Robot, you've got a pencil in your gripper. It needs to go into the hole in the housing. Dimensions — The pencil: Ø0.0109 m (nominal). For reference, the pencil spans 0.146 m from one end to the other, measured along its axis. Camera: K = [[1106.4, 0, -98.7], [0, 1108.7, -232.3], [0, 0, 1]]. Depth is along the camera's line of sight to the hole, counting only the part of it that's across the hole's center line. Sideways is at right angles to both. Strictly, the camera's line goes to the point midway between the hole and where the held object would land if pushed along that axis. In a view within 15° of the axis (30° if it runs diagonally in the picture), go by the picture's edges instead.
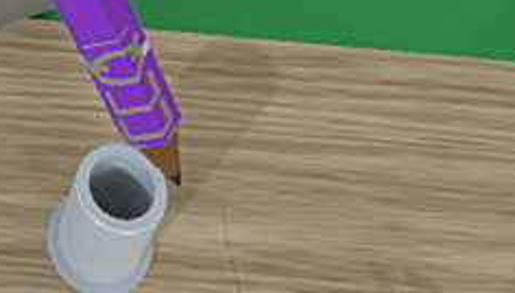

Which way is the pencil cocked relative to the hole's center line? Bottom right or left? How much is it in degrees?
28° right

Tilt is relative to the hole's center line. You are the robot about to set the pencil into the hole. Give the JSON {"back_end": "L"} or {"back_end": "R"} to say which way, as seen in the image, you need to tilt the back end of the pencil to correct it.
{"back_end": "R"}

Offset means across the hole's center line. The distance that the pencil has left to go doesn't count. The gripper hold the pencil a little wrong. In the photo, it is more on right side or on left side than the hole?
Right side

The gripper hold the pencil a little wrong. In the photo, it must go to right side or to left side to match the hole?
Left side
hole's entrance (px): (121, 186)
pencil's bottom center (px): (177, 183)
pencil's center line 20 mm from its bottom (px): (143, 110)
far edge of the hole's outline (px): (135, 158)
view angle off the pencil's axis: 36°
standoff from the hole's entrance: 11.5 mm
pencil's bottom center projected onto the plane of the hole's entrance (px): (165, 208)
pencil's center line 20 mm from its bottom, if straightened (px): (203, 132)
